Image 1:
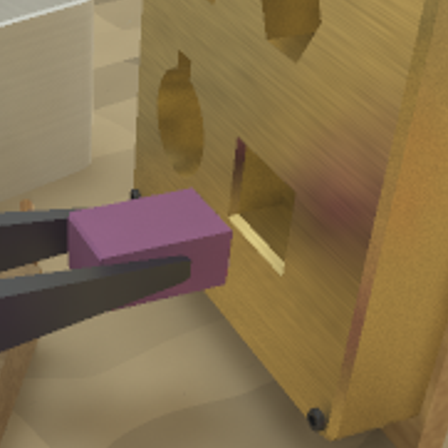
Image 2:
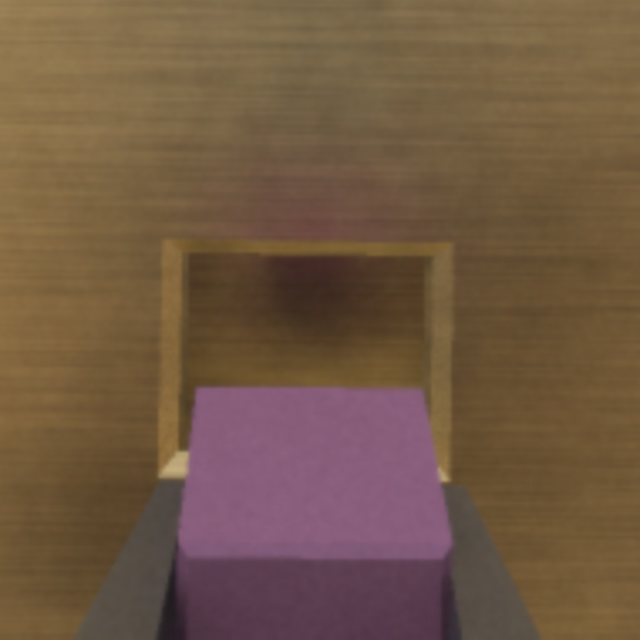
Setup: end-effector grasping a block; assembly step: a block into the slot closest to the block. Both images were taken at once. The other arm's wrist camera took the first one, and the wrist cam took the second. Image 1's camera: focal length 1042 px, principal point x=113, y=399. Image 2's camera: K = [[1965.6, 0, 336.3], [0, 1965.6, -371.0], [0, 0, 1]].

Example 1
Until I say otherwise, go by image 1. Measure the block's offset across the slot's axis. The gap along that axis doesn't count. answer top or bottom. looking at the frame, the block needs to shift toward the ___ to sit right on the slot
top
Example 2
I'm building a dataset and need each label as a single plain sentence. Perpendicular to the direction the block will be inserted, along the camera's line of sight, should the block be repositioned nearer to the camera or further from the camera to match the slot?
It should be repositioned nearer to the camera.
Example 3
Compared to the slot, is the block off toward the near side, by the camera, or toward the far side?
Toward the far side, 3 mm.
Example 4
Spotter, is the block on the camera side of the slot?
No
